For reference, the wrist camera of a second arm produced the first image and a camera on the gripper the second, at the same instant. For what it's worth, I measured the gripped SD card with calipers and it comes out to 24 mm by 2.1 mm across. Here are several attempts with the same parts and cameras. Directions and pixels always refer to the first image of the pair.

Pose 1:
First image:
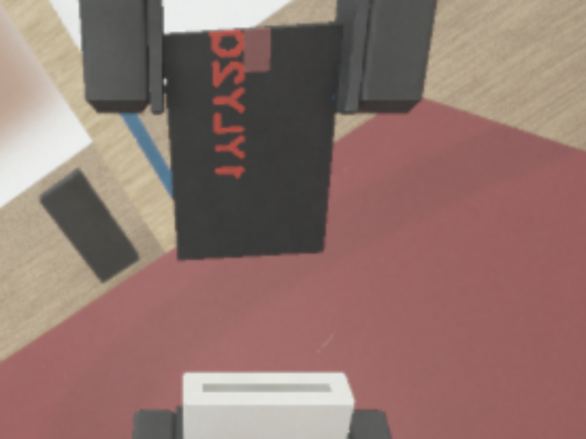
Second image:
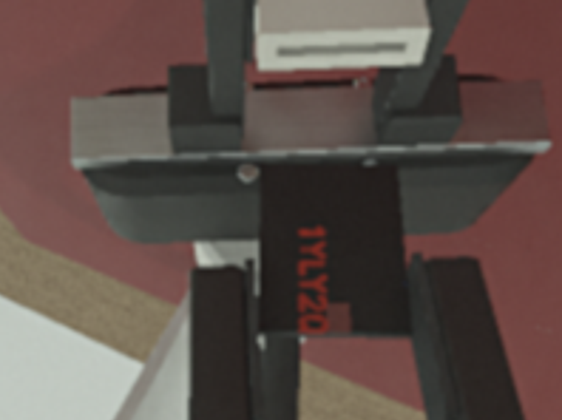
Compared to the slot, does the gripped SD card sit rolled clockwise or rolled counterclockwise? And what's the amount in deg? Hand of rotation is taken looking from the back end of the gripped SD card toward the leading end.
0°

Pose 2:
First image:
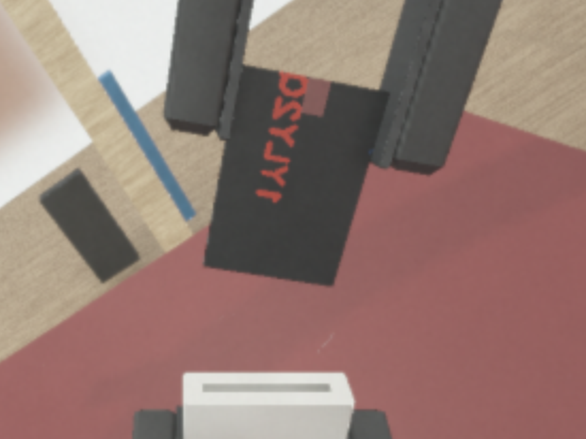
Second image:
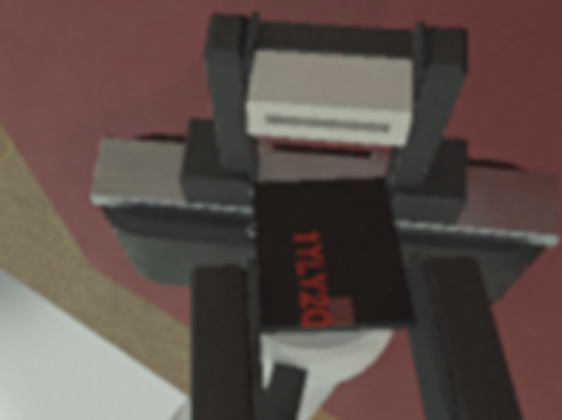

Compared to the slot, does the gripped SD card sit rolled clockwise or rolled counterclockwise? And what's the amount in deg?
0°

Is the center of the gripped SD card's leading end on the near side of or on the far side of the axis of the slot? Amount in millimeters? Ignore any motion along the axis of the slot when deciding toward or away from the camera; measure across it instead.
Far side, 7 mm

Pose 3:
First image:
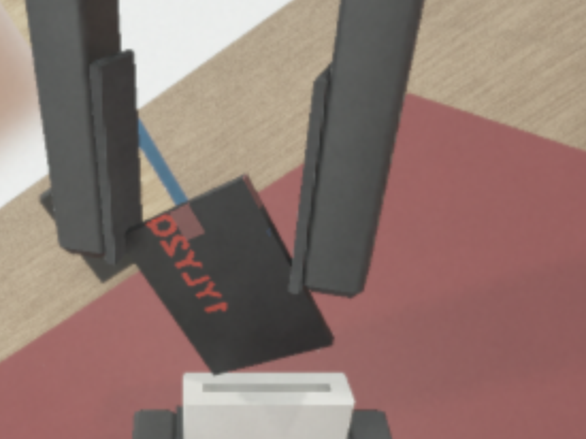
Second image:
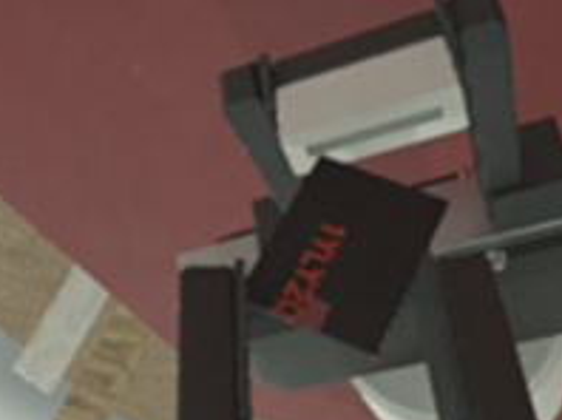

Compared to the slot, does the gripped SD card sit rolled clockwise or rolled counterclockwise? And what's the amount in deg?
Clockwise, 19°

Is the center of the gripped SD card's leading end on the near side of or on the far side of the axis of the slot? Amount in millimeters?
Near side, 3 mm

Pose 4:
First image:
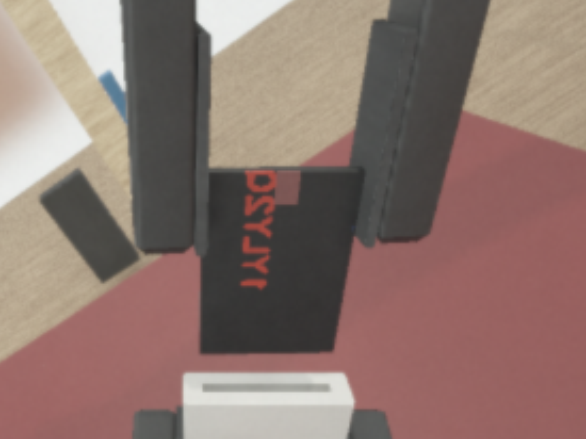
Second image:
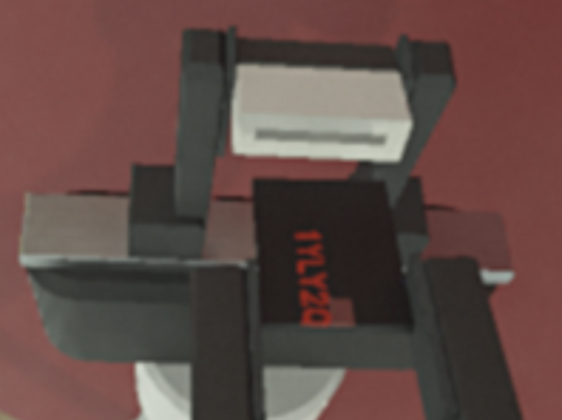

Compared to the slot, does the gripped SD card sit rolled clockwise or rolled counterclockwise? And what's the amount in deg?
Counterclockwise, 2°

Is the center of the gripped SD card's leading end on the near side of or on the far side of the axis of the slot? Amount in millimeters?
Near side, 2 mm
